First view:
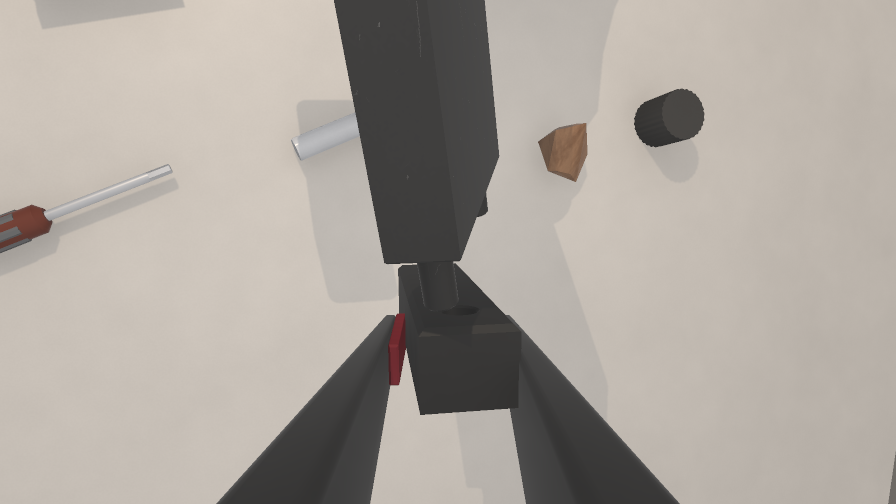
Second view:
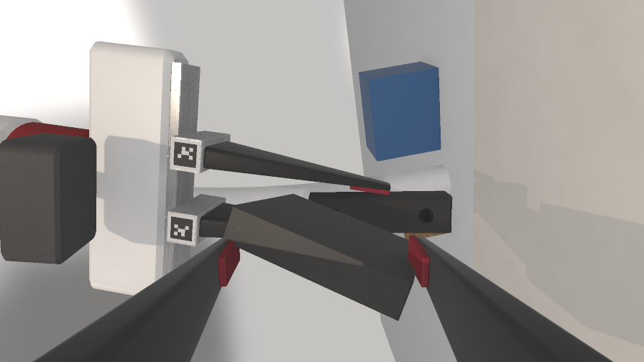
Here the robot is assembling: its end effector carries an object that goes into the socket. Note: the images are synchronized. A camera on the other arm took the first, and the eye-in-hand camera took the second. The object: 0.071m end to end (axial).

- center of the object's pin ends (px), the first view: [461, 251]
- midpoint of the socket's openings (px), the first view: [444, 287]
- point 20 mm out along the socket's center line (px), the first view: [442, 205]
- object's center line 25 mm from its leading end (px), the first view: [447, 139]
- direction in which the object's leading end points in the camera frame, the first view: [0.13, 0.91, 0.40]
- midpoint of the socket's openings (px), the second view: [380, 216]
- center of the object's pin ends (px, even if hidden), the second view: [355, 227]
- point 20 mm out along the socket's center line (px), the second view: [384, 228]
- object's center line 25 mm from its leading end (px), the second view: [344, 235]
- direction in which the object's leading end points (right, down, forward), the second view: [0.28, -0.03, 0.96]
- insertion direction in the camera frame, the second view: [0.04, -0.19, 0.98]
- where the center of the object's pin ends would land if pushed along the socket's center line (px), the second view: [354, 221]
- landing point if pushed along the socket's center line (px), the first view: [462, 298]

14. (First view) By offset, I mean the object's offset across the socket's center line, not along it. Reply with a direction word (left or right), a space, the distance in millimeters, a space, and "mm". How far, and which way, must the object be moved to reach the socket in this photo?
left 4.2 mm

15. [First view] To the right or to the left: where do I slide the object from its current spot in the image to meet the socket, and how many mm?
To the left, 4.2 mm

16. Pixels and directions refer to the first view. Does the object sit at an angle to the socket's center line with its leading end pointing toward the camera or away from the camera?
away

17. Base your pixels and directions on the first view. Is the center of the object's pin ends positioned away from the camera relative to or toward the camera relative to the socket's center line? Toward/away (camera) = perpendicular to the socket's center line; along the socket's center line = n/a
toward

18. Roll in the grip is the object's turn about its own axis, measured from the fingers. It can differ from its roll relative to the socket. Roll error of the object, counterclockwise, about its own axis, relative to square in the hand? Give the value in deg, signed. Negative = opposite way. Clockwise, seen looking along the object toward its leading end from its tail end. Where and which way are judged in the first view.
-20

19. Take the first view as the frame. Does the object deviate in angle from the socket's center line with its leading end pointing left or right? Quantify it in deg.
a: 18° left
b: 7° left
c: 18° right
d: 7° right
d

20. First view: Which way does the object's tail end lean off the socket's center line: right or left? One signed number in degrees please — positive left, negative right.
7

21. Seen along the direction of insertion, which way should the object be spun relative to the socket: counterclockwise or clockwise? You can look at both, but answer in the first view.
It should be spun counterclockwise.
